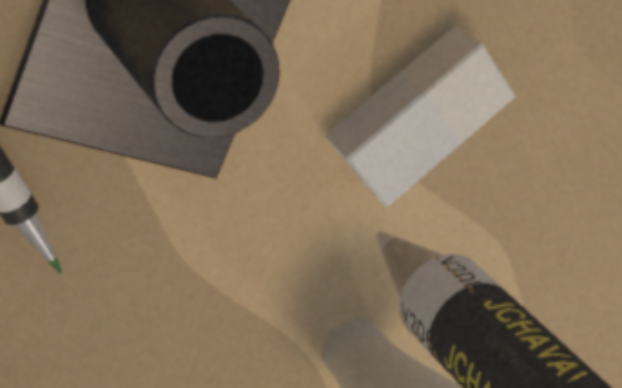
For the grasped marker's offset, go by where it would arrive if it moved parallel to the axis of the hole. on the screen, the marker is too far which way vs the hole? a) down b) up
a
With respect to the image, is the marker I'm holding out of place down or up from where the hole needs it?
down
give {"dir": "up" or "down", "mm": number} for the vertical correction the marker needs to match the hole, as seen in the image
{"dir": "up", "mm": 2}
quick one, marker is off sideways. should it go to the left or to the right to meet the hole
to the left
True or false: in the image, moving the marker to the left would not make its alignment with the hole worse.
True
